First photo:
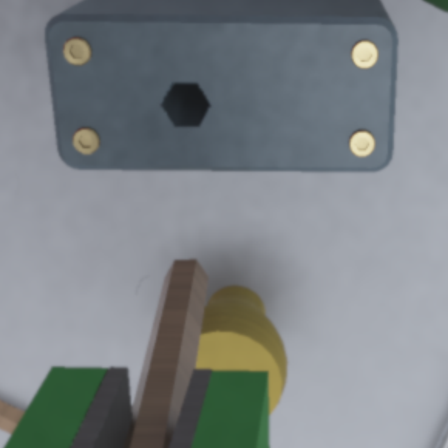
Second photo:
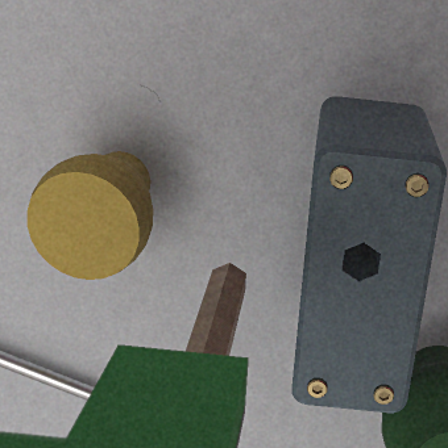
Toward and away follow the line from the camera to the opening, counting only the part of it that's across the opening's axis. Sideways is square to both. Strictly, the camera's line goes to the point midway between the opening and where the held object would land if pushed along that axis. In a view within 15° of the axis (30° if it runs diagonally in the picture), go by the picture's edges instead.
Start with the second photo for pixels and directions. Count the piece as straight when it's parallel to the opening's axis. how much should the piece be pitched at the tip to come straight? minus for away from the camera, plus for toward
-2°
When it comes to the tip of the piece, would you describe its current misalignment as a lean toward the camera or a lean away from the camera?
Toward
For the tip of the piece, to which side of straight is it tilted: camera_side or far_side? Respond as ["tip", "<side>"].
["tip", "camera_side"]
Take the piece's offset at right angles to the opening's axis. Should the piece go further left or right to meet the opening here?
right
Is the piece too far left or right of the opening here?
left
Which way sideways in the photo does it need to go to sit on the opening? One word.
right
